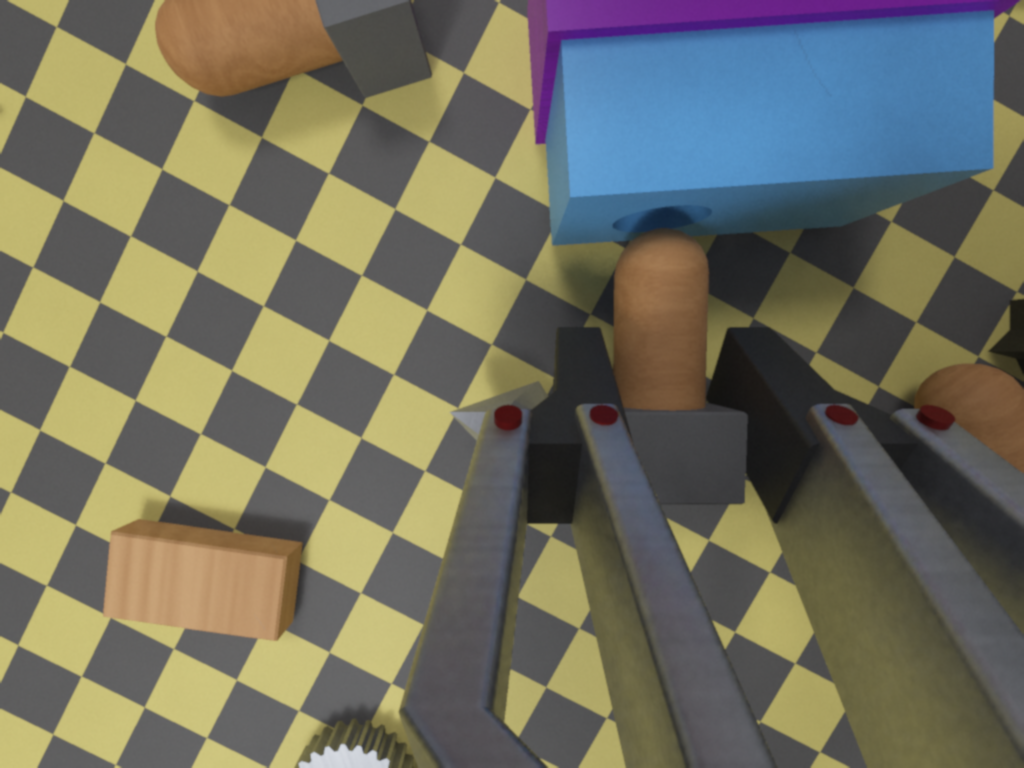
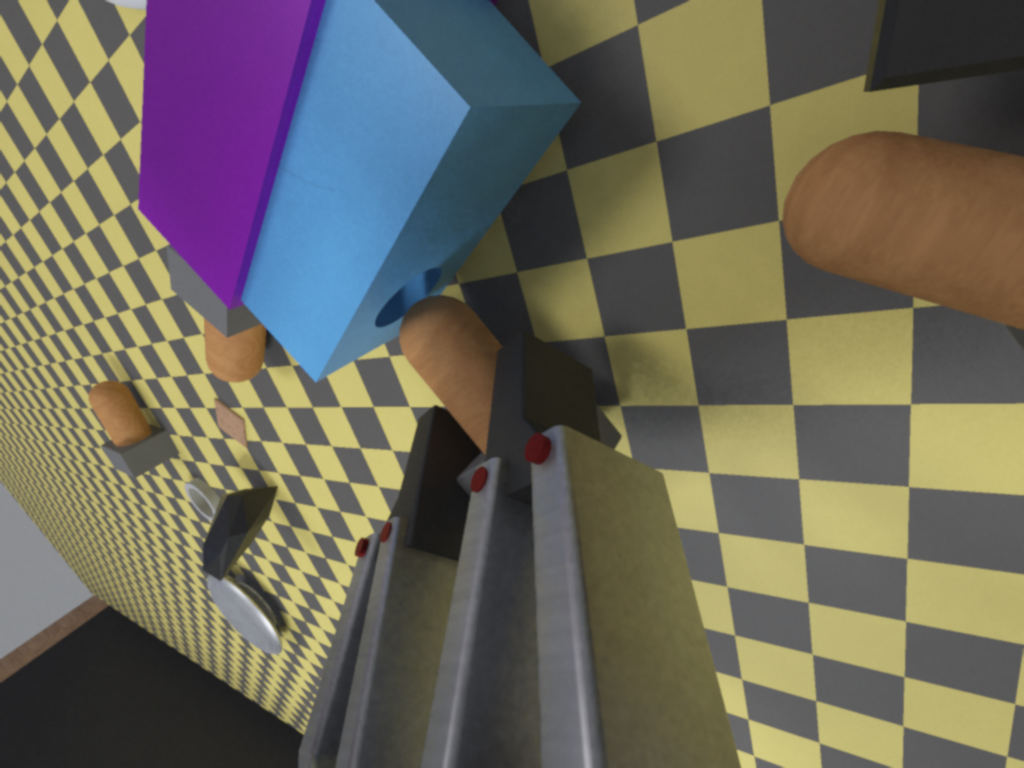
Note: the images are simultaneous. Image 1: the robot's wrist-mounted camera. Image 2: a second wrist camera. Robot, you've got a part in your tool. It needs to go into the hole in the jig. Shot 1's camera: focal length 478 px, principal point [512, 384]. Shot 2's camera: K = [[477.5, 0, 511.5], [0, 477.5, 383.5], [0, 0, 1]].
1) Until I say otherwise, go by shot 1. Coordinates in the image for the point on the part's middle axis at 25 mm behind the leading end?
[658, 343]
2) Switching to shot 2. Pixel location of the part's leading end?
[415, 305]
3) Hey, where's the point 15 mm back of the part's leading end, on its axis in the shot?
[454, 353]
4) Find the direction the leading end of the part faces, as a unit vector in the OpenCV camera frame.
[-0.63, -0.77, -0.05]
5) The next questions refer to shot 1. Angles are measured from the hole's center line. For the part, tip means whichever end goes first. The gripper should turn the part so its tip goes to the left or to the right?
So the tip goes to the left.
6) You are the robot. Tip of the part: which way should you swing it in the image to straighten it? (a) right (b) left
b
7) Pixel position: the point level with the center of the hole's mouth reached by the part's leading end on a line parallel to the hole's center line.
[660, 220]
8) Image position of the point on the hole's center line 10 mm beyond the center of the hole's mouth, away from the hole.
[662, 265]
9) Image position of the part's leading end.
[661, 230]
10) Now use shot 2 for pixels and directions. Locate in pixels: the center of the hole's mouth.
[409, 298]
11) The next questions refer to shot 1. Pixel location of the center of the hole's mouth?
[660, 220]
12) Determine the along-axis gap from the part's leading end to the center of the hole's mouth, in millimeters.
2
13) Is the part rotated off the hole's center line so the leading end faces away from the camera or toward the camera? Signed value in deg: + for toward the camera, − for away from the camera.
-1
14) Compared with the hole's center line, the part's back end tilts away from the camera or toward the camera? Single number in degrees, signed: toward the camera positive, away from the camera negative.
1
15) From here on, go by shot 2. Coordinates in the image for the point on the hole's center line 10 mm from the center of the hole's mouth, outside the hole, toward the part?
[436, 328]
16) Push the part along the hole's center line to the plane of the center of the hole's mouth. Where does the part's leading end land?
[409, 298]
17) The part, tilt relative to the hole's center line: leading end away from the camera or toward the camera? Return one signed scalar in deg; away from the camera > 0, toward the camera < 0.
-2
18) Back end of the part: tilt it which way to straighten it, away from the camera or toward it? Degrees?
Toward the camera, 2°
